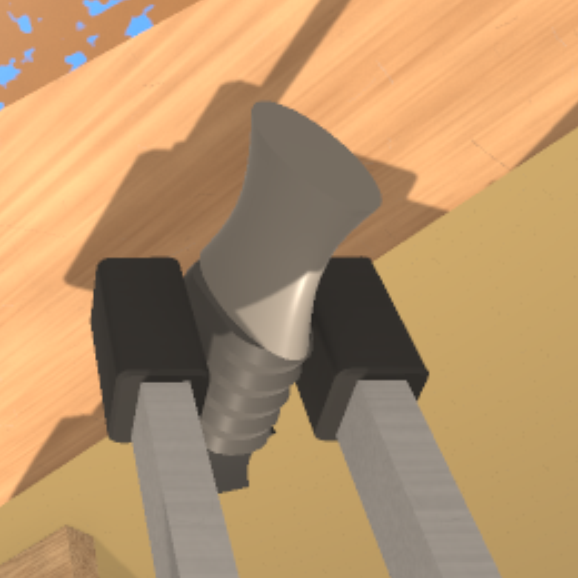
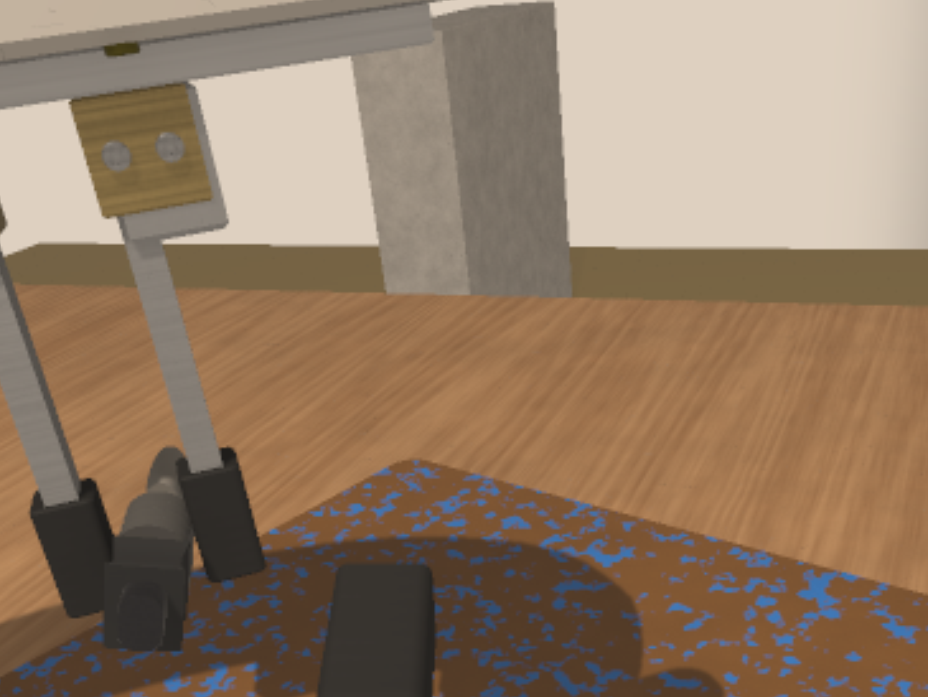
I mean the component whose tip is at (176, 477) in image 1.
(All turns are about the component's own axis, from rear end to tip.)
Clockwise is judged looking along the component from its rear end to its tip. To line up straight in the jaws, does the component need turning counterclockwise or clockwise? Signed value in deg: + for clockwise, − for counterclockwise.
17

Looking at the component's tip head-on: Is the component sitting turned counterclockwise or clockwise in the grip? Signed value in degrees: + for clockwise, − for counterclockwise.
17

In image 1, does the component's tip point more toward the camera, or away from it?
Away

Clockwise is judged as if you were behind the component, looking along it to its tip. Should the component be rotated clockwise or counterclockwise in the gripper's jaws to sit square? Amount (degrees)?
17° clockwise
